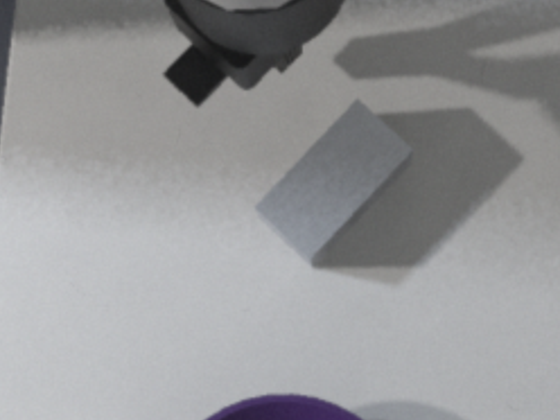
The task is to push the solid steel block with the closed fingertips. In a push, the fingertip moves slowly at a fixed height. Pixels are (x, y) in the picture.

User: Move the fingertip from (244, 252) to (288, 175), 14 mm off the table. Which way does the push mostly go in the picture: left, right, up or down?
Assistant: up

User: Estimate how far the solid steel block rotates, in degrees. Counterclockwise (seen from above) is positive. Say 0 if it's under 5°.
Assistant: -22
